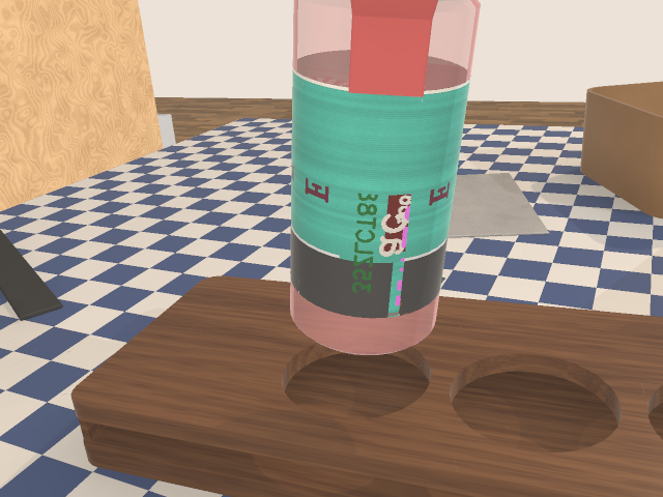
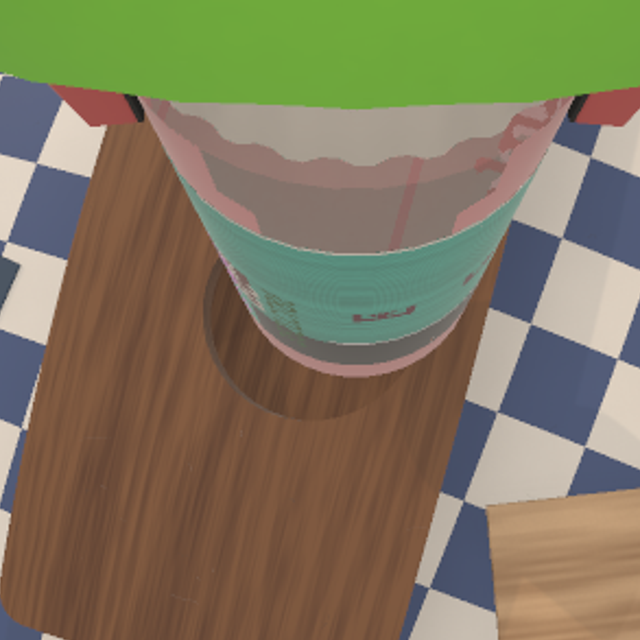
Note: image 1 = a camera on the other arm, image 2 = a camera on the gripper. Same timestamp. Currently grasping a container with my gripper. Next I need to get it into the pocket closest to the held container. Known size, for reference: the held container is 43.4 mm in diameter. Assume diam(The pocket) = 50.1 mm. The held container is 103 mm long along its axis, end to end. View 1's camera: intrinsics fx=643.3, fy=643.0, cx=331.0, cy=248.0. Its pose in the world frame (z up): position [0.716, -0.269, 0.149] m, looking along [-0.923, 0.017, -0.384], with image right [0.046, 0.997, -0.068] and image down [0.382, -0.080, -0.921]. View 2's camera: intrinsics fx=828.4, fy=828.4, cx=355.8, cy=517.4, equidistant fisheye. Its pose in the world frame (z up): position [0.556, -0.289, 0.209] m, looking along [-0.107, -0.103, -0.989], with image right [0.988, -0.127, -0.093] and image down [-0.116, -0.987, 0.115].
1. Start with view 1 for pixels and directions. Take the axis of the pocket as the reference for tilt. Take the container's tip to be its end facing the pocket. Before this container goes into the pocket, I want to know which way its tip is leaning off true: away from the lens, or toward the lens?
Away from the lens
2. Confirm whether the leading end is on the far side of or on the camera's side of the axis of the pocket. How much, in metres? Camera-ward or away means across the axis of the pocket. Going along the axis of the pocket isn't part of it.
0.0132 m to the camera's side
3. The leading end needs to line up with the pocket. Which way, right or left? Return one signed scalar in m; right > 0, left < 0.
-0.0032
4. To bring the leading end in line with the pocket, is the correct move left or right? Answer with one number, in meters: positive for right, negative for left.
-0.0032
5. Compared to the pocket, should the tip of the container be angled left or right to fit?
Right.
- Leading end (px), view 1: (362, 314)
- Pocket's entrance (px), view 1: (355, 372)
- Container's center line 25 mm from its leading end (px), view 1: (368, 240)
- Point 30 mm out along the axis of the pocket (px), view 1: (350, 293)
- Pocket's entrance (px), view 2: (310, 309)
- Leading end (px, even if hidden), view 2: (356, 265)
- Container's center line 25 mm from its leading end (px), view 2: (356, 219)
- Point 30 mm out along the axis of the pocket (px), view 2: (287, 288)
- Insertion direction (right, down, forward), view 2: [0.09, -0.11, 0.99]
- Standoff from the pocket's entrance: 0.0293 m
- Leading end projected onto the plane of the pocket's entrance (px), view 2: (368, 290)
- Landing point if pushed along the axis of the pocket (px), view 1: (367, 395)
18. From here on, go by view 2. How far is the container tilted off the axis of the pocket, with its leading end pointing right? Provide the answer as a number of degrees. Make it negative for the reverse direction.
-5.3
